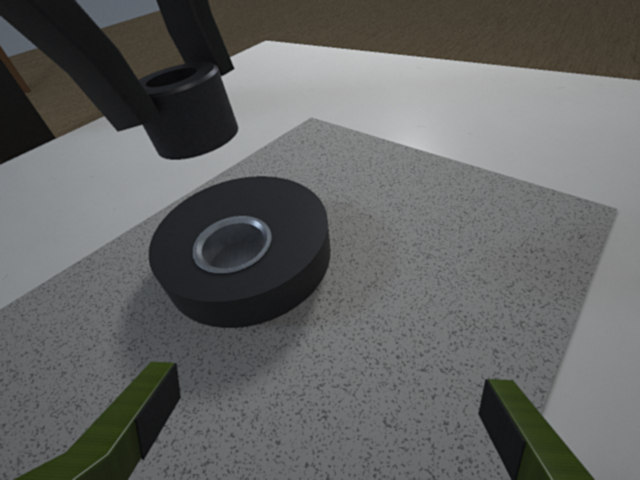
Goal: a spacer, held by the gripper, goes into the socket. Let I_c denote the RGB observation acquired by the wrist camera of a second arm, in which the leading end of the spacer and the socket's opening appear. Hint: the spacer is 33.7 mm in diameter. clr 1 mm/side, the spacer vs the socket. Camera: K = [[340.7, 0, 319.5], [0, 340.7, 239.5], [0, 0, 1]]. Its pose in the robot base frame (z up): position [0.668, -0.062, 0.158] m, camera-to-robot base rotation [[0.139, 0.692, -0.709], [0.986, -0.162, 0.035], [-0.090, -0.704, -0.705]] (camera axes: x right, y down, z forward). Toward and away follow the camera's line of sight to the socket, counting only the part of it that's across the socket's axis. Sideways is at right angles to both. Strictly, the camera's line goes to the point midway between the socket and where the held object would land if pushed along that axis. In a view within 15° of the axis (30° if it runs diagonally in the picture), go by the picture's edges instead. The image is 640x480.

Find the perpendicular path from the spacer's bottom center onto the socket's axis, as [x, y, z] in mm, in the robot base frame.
[-8.2, -4.9, 0.0]
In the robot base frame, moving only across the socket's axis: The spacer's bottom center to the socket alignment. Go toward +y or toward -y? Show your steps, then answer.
Move to the right ≈ -2.5 mm, along [-0.28, 0.96, 0.00]
Move further from the camera ≈ 9.2 mm, along [-0.96, -0.28, 0.00]
y: -2.5 × 0.96 + 9.2 × -0.28 = -5.0 mm
So: -y
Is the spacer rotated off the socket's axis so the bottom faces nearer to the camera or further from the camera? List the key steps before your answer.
Bottom at x=198, y=138
20 mm back along its center line: x=176, y=87
If it were straight, that would be at x=179, y=88
The difference has a component of 1.2 px further from the camera
At about 0.94 px/mm, that's 1.2 / 0.94 = 1.3 mm
Its back end leans asin(1.3 / 20) = 4° that way, so its bottom points nearer to the camera
So: Nearer
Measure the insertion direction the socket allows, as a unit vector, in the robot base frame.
[0.00, 0.00, -1.00]
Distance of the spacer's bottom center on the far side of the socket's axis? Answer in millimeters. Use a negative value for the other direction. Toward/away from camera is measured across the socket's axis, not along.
-9.2
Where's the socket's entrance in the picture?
x=232, y=241
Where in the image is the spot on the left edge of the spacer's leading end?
x=157, y=152
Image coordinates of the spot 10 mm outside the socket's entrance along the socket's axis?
x=227, y=228
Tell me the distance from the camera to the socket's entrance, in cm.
19.8 cm
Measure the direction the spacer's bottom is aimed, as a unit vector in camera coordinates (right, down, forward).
[0.17, 0.72, 0.67]
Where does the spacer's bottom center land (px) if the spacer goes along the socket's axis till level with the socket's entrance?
x=240, y=250
